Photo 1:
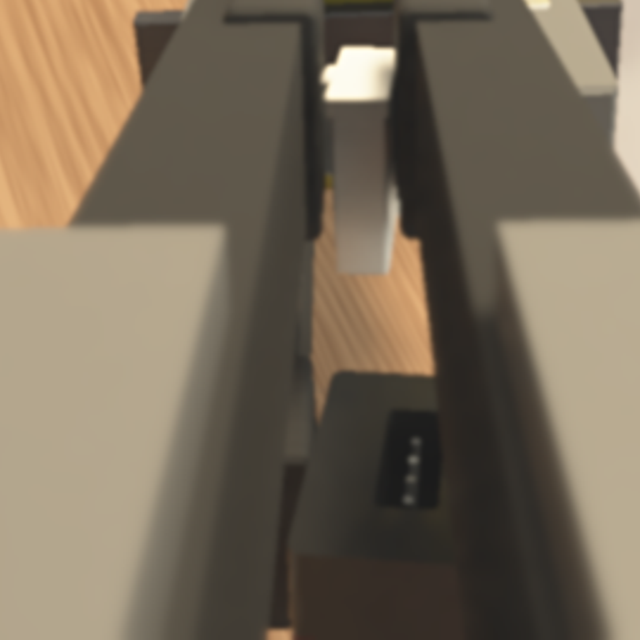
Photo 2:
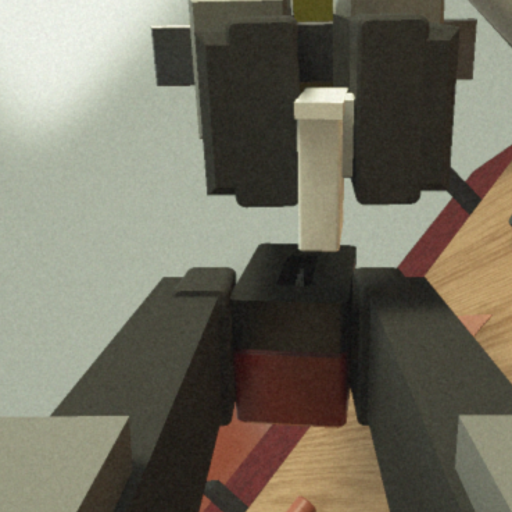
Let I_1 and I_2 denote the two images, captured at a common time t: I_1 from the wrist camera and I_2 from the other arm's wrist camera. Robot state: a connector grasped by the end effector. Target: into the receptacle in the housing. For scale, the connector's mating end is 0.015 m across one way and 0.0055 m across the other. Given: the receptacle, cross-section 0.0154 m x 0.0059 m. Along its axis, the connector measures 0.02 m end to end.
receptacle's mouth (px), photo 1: (412, 456)
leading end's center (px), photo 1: (367, 243)
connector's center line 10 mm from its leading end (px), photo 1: (365, 158)
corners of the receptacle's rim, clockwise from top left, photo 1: (389, 408), (446, 411), (438, 510), (372, 506)
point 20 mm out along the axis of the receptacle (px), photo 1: (411, 267)
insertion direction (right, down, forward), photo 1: [0.02, 0.95, 0.30]
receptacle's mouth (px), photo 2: (298, 269)
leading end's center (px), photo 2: (322, 235)
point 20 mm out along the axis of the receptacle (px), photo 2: (296, 157)
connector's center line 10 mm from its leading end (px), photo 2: (322, 166)
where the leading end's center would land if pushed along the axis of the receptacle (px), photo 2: (322, 315)
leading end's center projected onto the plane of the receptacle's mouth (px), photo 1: (369, 347)
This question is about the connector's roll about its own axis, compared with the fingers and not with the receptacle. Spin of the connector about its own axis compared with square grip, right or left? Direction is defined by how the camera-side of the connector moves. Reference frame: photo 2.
left
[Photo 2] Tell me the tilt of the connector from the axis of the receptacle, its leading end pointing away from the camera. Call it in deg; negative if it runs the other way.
0
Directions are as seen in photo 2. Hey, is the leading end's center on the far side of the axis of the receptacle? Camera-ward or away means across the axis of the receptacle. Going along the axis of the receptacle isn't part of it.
no
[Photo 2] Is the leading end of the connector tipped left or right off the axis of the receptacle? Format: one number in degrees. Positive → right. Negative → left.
0
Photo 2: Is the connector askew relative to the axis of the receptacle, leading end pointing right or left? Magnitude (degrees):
0°
